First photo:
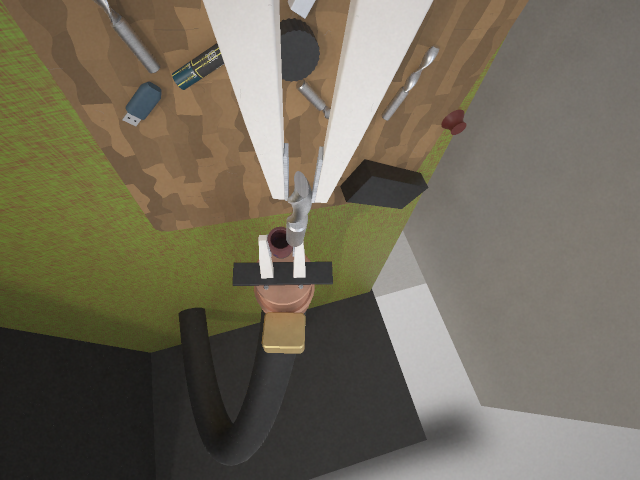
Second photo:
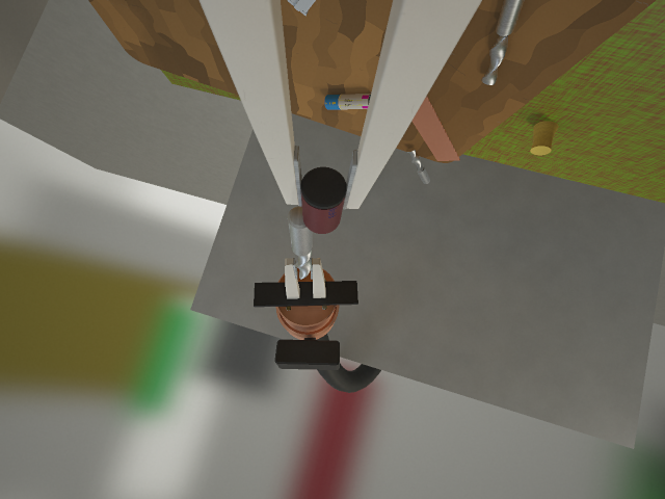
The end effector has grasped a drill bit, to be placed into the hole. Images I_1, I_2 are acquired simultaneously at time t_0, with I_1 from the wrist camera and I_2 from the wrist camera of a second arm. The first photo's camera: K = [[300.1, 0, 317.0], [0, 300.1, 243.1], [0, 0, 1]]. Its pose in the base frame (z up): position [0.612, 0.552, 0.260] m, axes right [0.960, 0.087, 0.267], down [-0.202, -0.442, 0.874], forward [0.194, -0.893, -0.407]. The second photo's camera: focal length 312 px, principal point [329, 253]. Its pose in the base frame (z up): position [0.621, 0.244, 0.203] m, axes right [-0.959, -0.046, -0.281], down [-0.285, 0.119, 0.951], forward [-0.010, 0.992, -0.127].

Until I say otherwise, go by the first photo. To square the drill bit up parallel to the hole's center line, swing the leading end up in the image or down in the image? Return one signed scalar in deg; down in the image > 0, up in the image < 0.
+1
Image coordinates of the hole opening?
[280, 238]
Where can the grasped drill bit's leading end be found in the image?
[295, 239]
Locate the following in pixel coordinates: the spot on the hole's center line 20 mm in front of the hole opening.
[279, 230]
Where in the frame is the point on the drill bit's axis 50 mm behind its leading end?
[297, 214]
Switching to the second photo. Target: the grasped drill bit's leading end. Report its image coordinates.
[300, 216]
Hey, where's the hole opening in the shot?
[321, 216]
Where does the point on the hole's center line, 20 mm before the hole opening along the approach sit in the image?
[320, 234]
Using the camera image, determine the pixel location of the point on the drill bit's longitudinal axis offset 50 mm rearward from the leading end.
[302, 254]
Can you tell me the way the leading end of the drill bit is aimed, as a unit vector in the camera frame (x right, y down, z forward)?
[0.06, -0.34, -0.94]
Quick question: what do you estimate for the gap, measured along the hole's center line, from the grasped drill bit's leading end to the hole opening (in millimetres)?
0.6 mm
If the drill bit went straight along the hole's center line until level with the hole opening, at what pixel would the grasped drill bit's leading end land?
[300, 215]
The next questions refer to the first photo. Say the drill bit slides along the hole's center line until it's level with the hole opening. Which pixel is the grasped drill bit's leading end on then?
[295, 239]
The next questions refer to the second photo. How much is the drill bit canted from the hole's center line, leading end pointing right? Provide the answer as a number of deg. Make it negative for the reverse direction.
+1
